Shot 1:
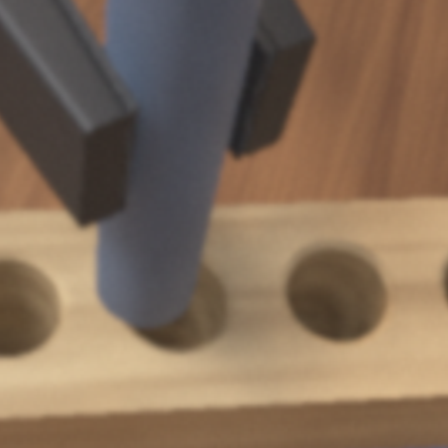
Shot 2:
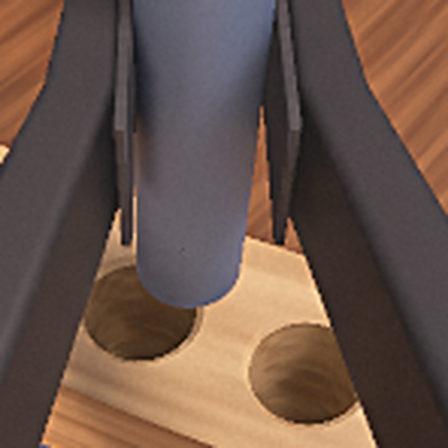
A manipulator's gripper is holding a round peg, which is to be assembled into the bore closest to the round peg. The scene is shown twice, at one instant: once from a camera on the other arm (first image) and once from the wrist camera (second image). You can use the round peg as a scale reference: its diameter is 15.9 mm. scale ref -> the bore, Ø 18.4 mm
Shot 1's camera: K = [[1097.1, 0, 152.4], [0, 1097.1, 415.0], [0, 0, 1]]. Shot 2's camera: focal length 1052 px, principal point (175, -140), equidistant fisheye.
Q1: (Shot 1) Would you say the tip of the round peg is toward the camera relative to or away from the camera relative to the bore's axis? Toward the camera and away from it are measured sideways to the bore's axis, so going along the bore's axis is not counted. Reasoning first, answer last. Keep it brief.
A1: Shot 1: tip at (144, 282), bore at (176, 298)
Shot 2: tip at (188, 263), bore at (139, 308)
Let g be the gap along the axis, d the offset away from shot 1's camera, and s the offset to the right in shot 1
s ≈ -5.7 mm
In shot 1 it looks 1.2 mm out along the axis: 0.45 g + 0.89 d + 0.03 s = 1.2
In shot 2 it looks 6.5 mm out along the axis: 0.5 g - 0.62 d + 0.61 s = 6.5
Solving: g = 13.4 mm, d = -5.3 mm
Final answer: toward

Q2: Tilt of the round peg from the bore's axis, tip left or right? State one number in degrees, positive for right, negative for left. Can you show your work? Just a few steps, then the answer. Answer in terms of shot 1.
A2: Tip at (144, 282)
50 mm back along its center line: (171, 86)
If it were straight, that would be at (182, 89)
The difference has a component of 11.5 px left
At about 8.63 px/mm, that's 11.5 / 8.63 = 1.3 mm
Its tail end leans asin(1.3 / 50) = 1° that way, so its tip points right
Final answer: 1
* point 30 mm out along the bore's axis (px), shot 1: (199, 209)
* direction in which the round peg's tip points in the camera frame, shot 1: [-0.07, 0.34, 0.94]
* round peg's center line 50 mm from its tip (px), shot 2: (202, 38)
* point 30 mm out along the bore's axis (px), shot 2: (134, 202)
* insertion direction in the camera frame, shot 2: [0.00, 0.81, 0.59]
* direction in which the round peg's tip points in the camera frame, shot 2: [-0.02, 0.80, 0.60]
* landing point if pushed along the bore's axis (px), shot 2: (187, 306)
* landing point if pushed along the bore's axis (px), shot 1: (137, 317)
